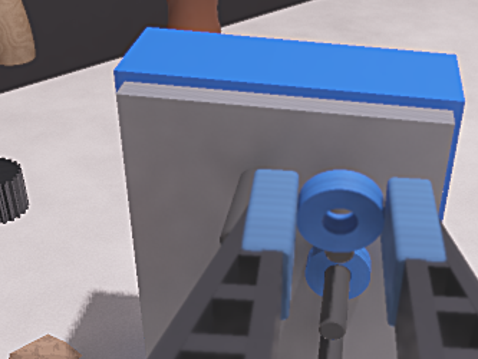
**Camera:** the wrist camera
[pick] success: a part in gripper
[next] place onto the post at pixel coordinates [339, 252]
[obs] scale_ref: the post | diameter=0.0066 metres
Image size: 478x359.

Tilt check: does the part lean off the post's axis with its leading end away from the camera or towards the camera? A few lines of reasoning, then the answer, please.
Leading end at (340, 202)
10 mm back along its center line: (339, 237)
If it were straight, that would be at (337, 230)
The difference has a component of 7.8 px away from the camera
At about 4.33 px/mm, that's 7.8 / 4.33 = 1.8 mm
Its back end leans asin(1.8 / 10) = 10° that way, so its leading end points towards the camera
=> Towards
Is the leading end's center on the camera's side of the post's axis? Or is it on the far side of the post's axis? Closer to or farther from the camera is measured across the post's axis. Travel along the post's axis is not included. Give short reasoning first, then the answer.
Leading end at (340, 202), post at (339, 252)
Gap along the axis ≈ 5.5 mm
Pushed straight on, it lands at (342, 187)
Its miss has a component of 64.8 px towards the camera
Scale that way ≈ 3.91 px/mm
Offset = 64.8 / 3.91 = 16.6 mm
=> Camera's side
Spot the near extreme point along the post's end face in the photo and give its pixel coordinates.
(340, 242)
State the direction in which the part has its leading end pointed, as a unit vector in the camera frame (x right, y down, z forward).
[0.04, -0.73, 0.69]
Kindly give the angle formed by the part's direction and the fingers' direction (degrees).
12°
